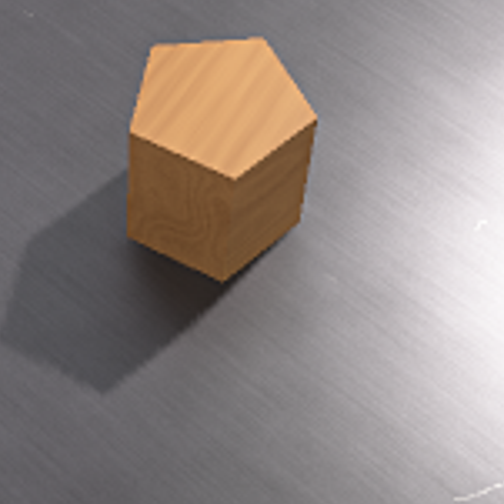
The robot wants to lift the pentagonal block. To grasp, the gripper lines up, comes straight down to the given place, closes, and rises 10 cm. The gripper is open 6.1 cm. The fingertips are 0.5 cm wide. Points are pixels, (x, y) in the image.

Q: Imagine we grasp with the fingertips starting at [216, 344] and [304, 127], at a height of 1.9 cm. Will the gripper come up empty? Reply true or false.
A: true
